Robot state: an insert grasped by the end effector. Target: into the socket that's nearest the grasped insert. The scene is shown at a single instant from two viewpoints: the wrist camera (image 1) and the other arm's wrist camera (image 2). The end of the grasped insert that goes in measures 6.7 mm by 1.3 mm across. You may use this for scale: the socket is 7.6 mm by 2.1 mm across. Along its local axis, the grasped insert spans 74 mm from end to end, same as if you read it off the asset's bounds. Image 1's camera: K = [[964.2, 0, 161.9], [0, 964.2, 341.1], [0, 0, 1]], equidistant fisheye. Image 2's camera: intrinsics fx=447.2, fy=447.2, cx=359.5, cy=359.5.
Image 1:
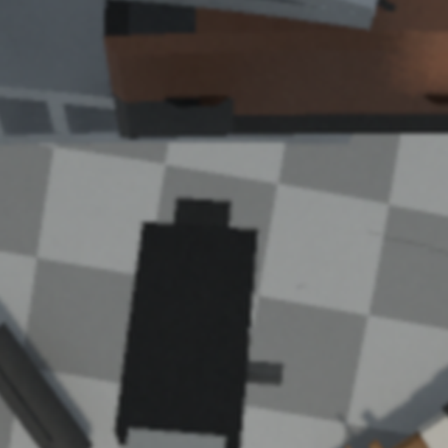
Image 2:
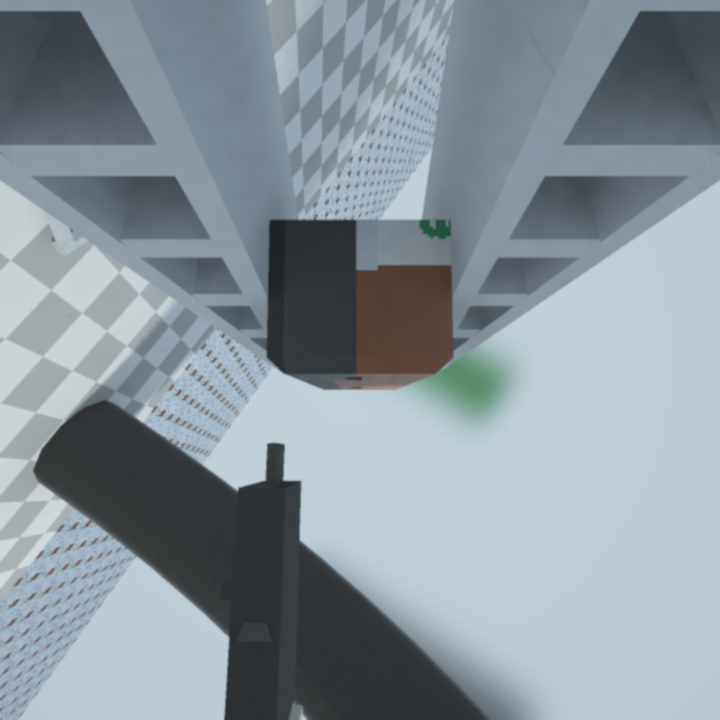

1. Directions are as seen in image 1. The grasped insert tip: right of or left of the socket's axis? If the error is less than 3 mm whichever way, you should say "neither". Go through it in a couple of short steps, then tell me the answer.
Tip at [204, 201], socket at [196, 101]
Gap along the axis ≈ 7.8 mm
Pushed straight in, it lands at [202, 148]
Its miss has a component of 5.2 px right
Scale that way ≈ 8.33 px/mm
Offset = 5.2 / 8.33 = 0.6 mm
=> neither

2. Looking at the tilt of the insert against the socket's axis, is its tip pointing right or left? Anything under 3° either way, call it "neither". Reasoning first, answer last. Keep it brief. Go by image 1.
Tip at [204, 201]
30 mm back along its center line: [178, 440]
If it were straight, that would be at [209, 440]
The difference has a component of 30.5 px left
At about 9.33 px/mm, that's 30.5 / 9.33 = 3.3 mm
Its back end leans asin(3.3 / 30) = 6° that way, so its tip points right
=> right

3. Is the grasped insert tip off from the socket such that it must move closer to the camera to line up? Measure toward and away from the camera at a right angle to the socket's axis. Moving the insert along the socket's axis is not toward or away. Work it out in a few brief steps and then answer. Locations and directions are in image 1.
Image 1: tip at [204, 201], socket at [196, 101]
Image 2: tip at [275, 443], socket at [353, 378]
Let g be the gap along the axis, d the offset away from image 1's camera, and s the offset to the right in image 1
s ≈ 0.6 mm
In image 1 it looks 12.1 mm out along the axis: 0.79 g + 0.62 d = 12.1
In image 2 it looks -9.5 mm across the axis (right is positive): -1.0 d = -9.5
Solving: g = 7.9 mm, d = 9.5 mm
=> yes
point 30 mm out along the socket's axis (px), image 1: [201, 337]
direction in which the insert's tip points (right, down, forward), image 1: [0.11, -0.91, 0.39]
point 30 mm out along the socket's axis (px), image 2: [353, 637]
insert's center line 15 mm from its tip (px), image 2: [269, 576]
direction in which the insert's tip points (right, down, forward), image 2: [0.01, -0.98, 0.21]
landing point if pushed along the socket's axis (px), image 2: [276, 378]

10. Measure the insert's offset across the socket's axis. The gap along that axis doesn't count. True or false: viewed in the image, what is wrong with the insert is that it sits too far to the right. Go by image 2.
False
